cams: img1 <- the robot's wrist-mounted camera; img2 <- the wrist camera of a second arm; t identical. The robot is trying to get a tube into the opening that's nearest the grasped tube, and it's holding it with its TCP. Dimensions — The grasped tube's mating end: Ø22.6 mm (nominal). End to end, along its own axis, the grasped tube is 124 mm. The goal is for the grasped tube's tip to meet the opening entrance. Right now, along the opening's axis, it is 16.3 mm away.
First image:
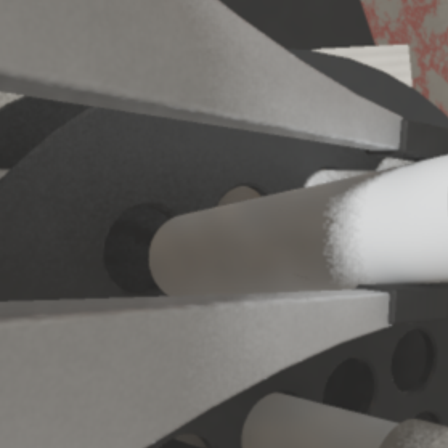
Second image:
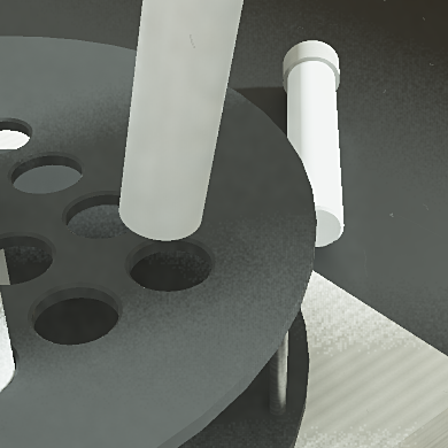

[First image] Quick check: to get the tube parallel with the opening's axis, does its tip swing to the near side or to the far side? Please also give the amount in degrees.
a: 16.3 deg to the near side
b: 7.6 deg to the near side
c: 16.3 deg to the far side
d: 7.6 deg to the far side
b

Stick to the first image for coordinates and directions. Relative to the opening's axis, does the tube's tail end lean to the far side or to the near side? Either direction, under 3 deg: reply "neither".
near side

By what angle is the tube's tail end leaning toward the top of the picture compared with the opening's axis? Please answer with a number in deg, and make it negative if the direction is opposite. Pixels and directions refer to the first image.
+7.7

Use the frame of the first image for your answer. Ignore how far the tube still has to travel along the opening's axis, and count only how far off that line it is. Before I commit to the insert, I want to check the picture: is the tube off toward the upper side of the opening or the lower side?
It's off toward the lower side in the picture.

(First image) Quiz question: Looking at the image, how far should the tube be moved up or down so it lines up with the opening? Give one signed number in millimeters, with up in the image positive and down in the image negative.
+1 mm

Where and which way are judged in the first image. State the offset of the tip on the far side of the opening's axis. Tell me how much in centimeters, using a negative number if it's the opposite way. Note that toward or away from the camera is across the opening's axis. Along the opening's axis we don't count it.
+0.2

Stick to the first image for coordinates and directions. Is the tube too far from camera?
Yes
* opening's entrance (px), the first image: [148, 250]
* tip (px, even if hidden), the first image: [190, 258]
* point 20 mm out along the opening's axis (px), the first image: [193, 256]
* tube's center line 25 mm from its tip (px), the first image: [242, 250]
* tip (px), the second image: [159, 215]
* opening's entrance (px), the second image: [169, 262]
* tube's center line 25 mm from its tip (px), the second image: [171, 140]
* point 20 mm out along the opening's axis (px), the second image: [166, 204]
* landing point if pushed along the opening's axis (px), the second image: [163, 262]
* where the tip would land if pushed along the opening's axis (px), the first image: [154, 253]
